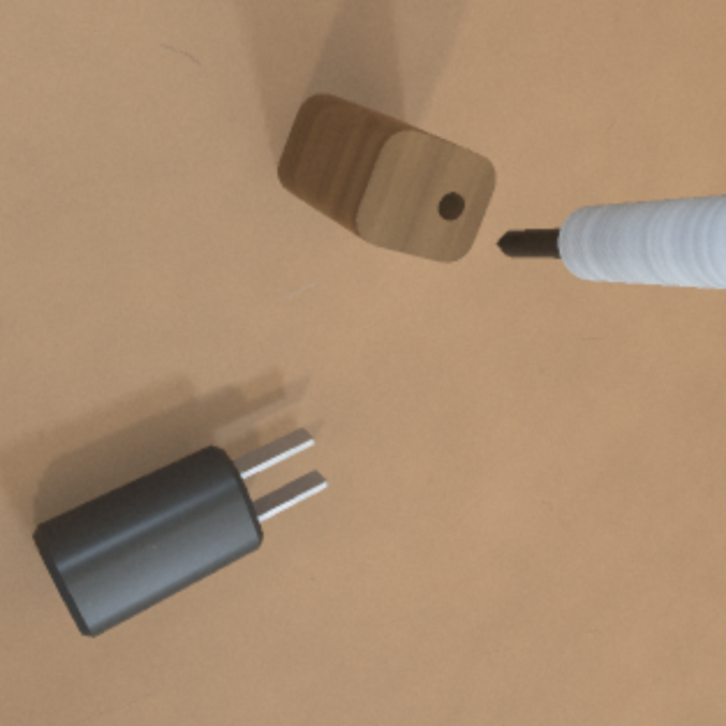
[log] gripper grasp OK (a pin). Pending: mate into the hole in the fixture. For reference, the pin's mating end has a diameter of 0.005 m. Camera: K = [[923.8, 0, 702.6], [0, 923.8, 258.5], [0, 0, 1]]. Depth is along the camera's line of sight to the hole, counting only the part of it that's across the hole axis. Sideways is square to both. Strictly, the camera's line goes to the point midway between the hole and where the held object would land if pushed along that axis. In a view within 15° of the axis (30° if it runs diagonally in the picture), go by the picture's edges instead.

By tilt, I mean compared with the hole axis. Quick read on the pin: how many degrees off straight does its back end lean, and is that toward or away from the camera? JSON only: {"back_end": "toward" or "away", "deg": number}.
{"back_end": "toward", "deg": 18}
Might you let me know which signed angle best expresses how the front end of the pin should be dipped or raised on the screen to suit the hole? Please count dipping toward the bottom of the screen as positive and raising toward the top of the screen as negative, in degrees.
-10°
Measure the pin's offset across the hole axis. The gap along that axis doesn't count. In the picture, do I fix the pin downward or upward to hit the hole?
Fix it upward in the picture.
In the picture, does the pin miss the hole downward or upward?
It misses downward in the picture.
